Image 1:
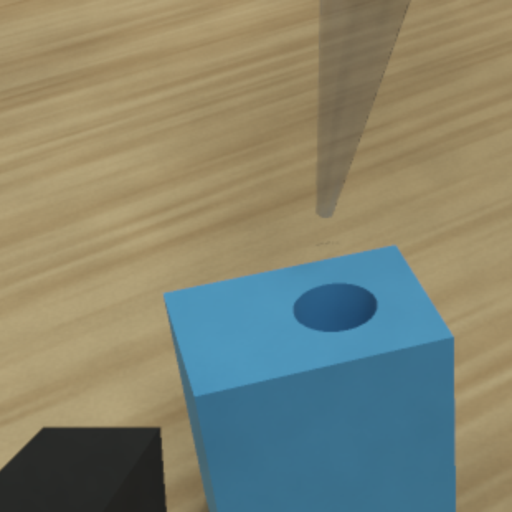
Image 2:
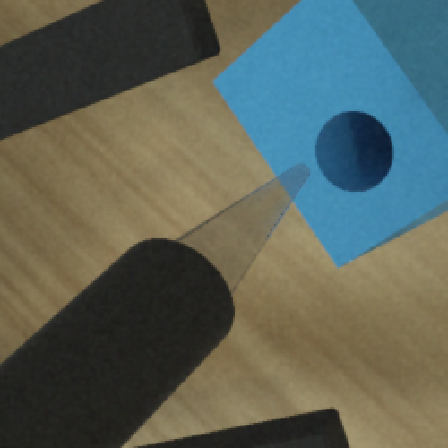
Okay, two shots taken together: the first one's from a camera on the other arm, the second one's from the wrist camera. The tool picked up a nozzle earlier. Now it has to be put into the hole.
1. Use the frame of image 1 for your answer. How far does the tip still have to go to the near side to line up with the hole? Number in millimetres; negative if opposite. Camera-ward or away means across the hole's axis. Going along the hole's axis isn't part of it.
+0.7
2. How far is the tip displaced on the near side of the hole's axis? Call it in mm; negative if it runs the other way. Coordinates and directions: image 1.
-0.7
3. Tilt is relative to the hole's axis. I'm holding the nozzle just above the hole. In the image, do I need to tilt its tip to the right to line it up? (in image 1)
Yes
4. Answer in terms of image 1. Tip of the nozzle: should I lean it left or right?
Right.
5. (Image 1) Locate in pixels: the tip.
(324,213)
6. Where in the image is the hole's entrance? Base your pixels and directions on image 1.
(335,306)
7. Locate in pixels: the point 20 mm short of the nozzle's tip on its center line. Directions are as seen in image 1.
(355,45)
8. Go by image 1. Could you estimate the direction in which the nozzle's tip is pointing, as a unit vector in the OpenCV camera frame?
[-0.21, 0.76, 0.62]
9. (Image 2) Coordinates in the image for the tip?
(302,170)
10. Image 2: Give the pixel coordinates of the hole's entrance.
(353,152)
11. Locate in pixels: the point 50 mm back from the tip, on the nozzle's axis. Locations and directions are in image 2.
(55,410)
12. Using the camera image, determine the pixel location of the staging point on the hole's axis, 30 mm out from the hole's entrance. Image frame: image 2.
(209,212)
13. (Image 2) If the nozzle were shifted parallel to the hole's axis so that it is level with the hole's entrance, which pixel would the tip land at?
(357,148)
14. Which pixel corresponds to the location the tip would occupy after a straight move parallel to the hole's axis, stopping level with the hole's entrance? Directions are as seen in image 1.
(332,303)
